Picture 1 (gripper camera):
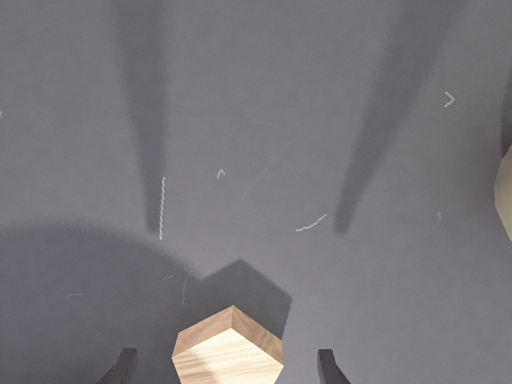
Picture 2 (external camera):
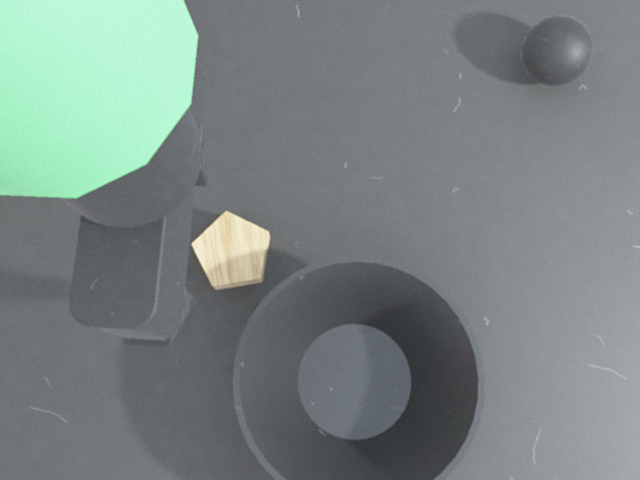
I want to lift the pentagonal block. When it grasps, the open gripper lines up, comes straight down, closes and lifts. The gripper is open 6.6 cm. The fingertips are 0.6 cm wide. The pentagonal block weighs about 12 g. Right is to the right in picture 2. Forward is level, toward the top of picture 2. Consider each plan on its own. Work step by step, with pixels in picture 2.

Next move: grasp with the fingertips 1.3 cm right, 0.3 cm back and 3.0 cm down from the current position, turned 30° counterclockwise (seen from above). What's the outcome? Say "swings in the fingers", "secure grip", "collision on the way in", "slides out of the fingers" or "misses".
Open fingertips: (200, 209) and (245, 303)
Their height above the table: -0.4 cm
Way in: a finger hits the bowl at (256, 309).
Answer: collision on the way in

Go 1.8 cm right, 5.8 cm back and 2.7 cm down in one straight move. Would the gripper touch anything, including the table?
Path of the gripper's tip: (194, 241) to (228, 344)
Height above the table: 2.6 cm to -0.1 cm
After 2.8 cm, a finger hits the pentagonal block at (208, 229).
Answer: Yes
